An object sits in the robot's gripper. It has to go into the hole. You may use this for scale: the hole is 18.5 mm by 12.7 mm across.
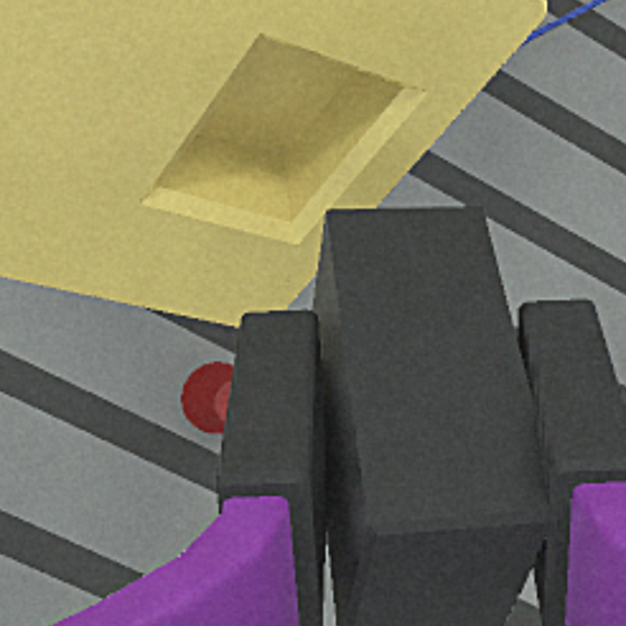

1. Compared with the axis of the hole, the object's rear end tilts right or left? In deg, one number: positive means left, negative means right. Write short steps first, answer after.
Leading end at [389, 275]
20 mm back along its center line: [429, 507]
If it were straight, that would be at [434, 509]
The difference has a component of 4.3 px left
At about 14.49 px/mm, that's 4.3 / 14.49 = 0.3 mm
Its rear end leans asin(0.3 / 20) = 1° that way, so its leading end points right
Final answer: 1
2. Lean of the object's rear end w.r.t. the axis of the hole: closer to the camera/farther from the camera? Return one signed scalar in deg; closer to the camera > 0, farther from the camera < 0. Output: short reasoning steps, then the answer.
If it were straight, the object would be seen about 55° from end-on
It's seen about 53° from end-on
Its rear end leans 55 - 53 = 2° closer to the camera, so its leading end points farther from the camera
Final answer: 2
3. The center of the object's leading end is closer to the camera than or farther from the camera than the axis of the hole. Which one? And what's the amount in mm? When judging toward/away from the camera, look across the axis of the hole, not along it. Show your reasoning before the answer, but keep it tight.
Leading end at [389, 275], hole at [281, 149]
Gap along the axis ≈ 9.2 mm
Pushed straight in, it lands at [372, 189]
Its miss has a component of 54.2 px farther from the camera
Scale that way ≈ 7.81 px/mm
Offset = 54.2 / 7.81 = 6.9 mm
Final answer: 6.9 mm farther
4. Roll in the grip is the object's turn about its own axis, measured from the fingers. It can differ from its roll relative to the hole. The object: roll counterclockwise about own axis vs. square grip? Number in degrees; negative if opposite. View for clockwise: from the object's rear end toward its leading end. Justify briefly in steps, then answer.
Across its leading end, its midline runs from [321, 278] to [454, 273]
Square in the fingers, that would run from [321, 284] to [455, 267]
So it's rolled about 9° clockwise
Final answer: -9
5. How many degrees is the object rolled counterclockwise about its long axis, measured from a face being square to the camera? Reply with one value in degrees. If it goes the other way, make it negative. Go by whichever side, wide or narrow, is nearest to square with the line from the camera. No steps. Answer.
-14
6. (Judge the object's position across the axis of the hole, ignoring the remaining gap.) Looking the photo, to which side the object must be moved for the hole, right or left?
Left
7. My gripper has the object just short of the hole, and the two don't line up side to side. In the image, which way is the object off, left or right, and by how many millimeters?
Right, 7.0 mm
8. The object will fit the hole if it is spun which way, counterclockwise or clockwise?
clockwise
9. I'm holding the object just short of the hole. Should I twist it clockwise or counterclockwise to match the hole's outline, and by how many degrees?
Clockwise, 25 degrees.
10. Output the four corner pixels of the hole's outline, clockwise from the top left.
[267, 49], [406, 97], [292, 233], [159, 198]
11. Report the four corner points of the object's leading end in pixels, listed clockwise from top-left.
[331, 209], [473, 205], [438, 333], [312, 339]
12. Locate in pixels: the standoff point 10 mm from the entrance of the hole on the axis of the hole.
[293, 246]
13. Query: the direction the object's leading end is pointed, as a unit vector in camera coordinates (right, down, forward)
[-0.15, -0.70, 0.70]
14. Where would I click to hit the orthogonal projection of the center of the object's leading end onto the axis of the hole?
[292, 238]
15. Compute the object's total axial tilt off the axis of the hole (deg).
2
